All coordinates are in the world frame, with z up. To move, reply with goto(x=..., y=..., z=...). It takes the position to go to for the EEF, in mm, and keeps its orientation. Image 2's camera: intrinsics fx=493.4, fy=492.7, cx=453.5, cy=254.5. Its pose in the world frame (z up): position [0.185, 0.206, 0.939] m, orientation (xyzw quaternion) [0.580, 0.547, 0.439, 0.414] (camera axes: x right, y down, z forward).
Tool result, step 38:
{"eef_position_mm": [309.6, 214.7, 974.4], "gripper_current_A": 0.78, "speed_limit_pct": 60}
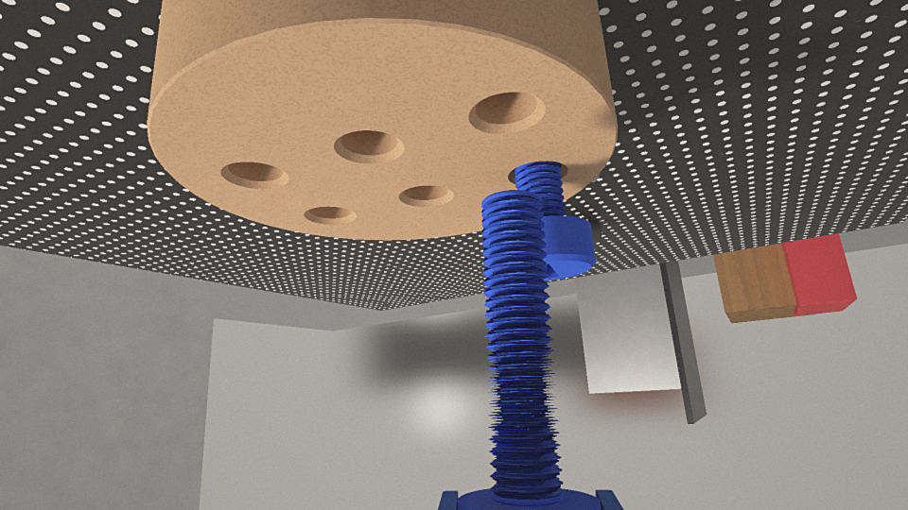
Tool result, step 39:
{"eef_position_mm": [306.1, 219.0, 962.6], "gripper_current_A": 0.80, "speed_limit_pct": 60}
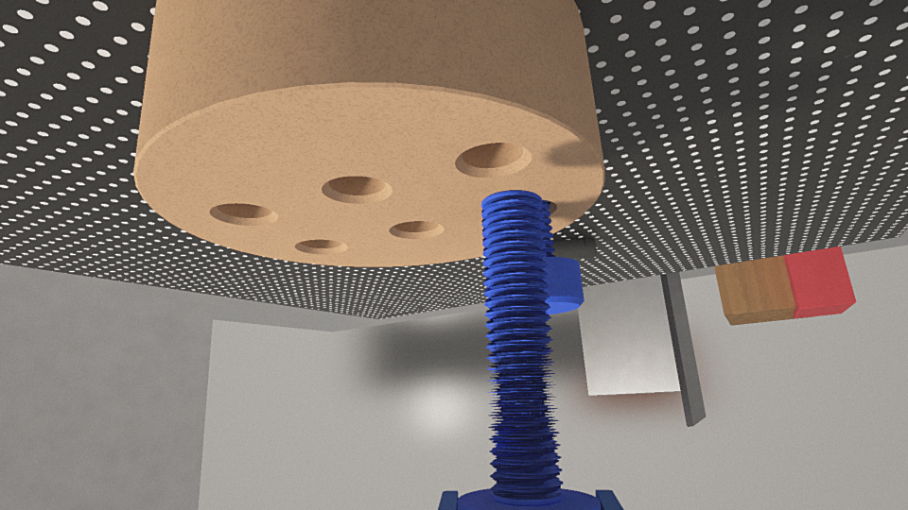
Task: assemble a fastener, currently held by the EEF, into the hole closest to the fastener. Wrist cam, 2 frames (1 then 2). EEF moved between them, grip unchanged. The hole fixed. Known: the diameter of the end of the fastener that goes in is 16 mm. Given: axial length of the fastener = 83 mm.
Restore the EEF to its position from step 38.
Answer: goto(x=309.6, y=214.7, z=974.4)
